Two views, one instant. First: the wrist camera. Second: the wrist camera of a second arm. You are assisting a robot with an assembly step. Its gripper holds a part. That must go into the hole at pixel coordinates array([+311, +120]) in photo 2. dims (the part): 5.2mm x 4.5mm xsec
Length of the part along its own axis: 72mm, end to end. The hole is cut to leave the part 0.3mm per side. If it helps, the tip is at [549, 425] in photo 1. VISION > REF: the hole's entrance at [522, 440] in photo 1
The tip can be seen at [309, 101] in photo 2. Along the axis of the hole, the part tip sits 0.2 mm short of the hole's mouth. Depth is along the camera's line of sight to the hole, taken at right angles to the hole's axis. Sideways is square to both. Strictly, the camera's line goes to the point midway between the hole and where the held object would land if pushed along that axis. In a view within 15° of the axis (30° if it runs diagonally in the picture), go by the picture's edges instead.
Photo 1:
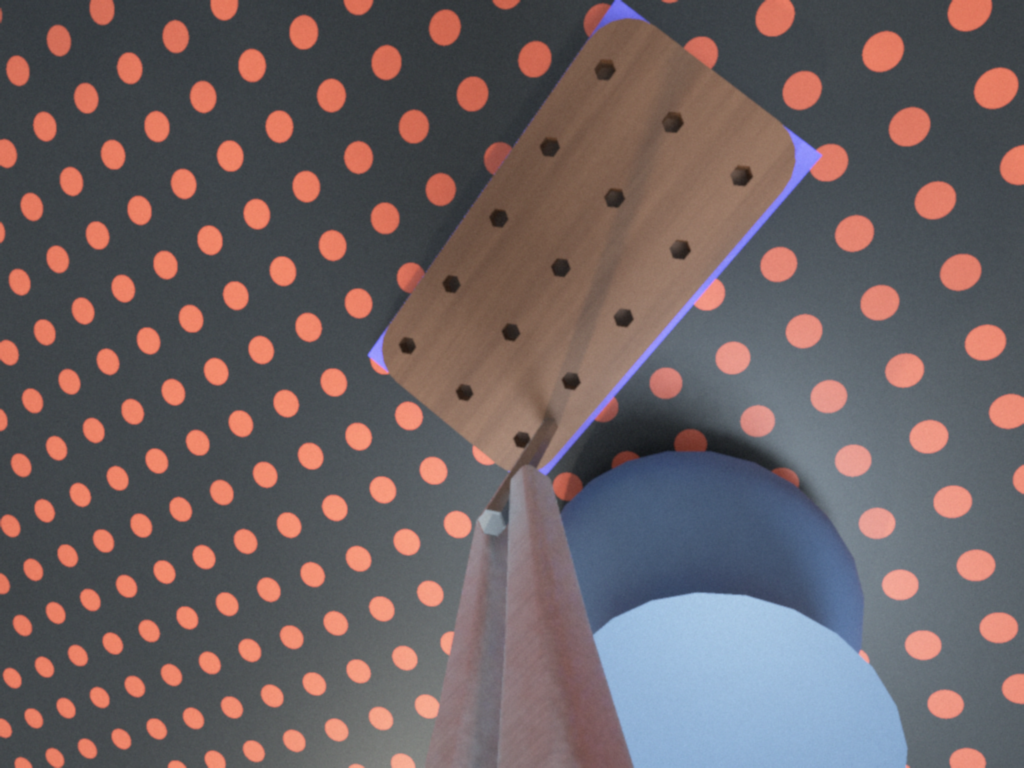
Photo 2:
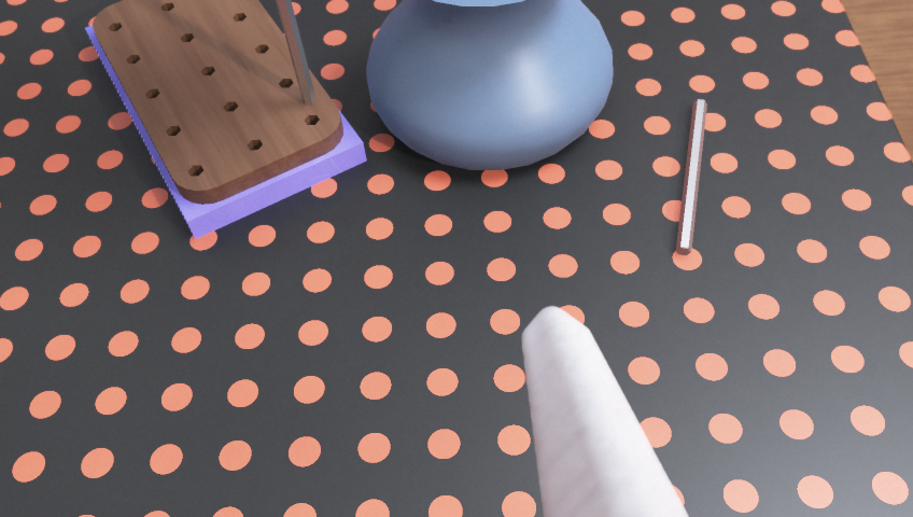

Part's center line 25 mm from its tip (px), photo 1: [535, 448]
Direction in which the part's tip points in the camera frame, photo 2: [0.06, 0.60, 0.80]
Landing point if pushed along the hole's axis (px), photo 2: [310, 101]
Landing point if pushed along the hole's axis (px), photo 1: [549, 425]
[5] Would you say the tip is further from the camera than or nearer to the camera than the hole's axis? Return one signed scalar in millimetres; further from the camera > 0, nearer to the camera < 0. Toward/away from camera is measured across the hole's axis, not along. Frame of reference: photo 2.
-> +9.6
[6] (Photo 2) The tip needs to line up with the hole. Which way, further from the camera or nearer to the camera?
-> Nearer
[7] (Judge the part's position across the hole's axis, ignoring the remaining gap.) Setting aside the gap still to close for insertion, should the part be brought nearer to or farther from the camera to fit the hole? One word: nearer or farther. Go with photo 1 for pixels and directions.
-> farther
